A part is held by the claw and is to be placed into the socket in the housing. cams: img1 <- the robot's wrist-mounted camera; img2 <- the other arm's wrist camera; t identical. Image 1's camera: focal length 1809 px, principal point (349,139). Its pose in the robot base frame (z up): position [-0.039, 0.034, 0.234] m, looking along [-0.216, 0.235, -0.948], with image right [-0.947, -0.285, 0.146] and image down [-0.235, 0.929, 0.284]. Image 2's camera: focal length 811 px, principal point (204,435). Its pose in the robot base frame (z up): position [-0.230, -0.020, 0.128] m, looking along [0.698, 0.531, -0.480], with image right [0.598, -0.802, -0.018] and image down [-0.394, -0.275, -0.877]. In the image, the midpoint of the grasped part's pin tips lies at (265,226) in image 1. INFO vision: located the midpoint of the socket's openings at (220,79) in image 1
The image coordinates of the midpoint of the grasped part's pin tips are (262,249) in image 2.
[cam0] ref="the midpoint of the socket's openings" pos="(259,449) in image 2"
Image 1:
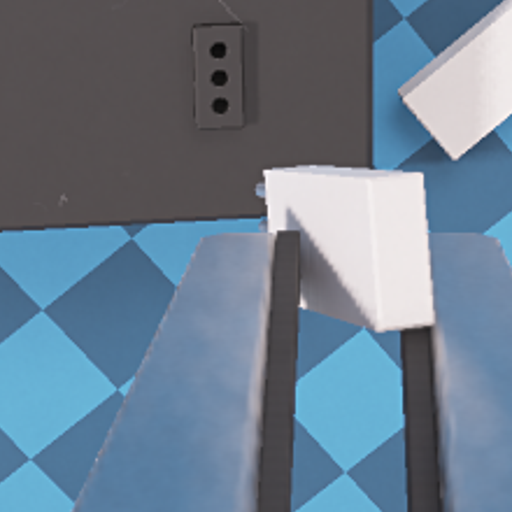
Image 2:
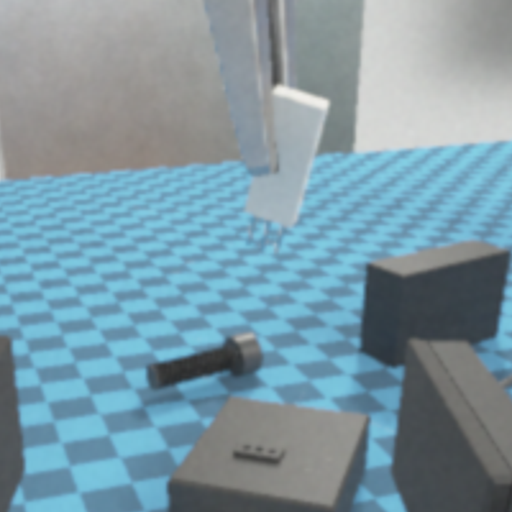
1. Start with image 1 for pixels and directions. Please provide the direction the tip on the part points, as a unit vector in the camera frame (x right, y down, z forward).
[-0.32, -0.01, 0.95]
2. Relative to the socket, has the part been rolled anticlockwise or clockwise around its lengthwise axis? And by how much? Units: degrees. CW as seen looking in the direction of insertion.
0.5° anticlockwise
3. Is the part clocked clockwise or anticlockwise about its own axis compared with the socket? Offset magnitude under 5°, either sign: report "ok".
ok
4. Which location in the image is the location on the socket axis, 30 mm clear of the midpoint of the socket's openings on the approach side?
(241,150)
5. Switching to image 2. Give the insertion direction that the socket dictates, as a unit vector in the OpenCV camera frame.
[0.02, 0.88, 0.48]
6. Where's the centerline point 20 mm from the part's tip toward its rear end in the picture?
(281,171)
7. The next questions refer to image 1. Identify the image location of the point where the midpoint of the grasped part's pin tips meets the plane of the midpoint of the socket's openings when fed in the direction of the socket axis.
(220,79)
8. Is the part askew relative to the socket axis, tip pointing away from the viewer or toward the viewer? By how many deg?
12.3° away
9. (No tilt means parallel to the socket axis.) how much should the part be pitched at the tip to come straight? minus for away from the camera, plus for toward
+12.3°
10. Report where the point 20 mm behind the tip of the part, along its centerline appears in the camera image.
(332,239)
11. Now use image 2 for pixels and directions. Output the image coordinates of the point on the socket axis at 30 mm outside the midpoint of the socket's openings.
(260,345)
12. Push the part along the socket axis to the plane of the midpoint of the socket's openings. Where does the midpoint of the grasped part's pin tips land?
(258,449)
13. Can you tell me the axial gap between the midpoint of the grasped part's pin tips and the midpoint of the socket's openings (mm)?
54.5
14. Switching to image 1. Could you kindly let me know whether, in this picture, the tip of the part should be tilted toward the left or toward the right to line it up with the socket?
The tip should be tilted toward the right.
